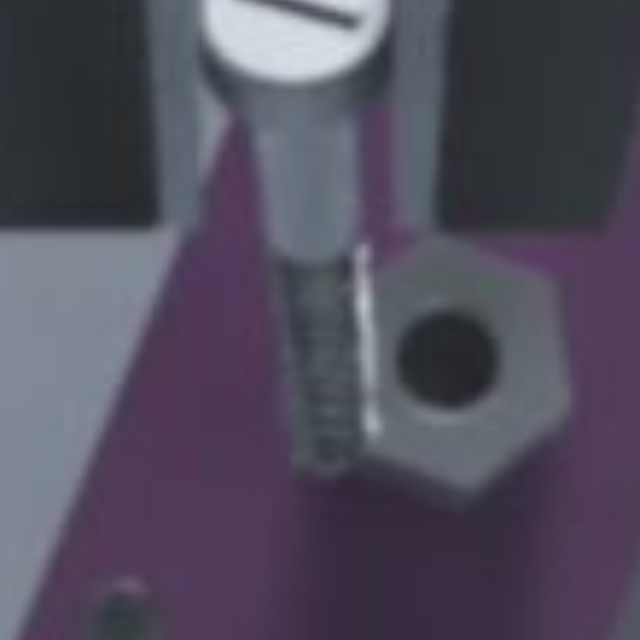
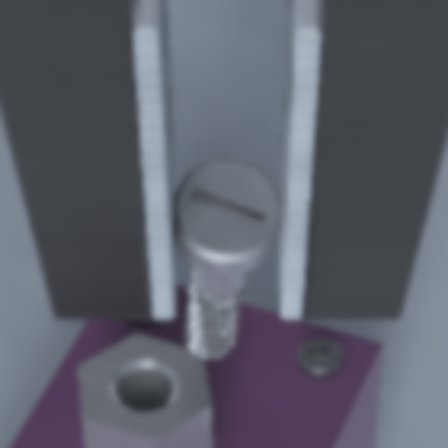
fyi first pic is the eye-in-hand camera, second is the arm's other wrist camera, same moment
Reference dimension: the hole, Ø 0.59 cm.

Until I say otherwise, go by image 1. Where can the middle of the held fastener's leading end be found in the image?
(329, 437)

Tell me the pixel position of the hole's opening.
(448, 359)

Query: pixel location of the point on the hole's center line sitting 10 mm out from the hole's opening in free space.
(455, 334)

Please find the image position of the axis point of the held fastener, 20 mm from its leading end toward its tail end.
(312, 223)

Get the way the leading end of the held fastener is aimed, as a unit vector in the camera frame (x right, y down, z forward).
[0.05, 0.58, 0.82]

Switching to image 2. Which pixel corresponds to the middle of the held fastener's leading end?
(210, 337)

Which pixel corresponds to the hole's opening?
(144, 385)

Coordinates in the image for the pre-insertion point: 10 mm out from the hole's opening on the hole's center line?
(141, 317)

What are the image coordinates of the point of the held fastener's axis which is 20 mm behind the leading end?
(218, 273)

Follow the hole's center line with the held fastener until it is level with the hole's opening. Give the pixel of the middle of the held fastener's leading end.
(210, 352)

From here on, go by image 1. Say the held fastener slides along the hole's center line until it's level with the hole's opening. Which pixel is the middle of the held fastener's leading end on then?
(329, 441)

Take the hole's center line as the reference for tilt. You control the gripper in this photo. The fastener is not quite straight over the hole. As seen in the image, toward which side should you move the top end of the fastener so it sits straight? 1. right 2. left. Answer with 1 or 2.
1

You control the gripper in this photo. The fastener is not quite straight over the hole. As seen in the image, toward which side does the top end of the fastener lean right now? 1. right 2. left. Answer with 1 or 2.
2

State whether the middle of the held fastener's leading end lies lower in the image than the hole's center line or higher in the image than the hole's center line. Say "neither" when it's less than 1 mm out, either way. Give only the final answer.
Lower

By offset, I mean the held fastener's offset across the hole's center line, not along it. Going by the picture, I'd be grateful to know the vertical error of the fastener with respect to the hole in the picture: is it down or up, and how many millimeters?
Down, 5 mm

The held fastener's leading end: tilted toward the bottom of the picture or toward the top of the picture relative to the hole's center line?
Down

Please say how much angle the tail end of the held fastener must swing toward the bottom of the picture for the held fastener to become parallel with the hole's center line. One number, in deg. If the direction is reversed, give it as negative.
26.1

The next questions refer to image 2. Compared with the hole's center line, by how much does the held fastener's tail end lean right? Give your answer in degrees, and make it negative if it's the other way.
1.9

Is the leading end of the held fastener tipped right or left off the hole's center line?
Left

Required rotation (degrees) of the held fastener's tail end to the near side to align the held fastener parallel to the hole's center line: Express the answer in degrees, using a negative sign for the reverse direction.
-26.2
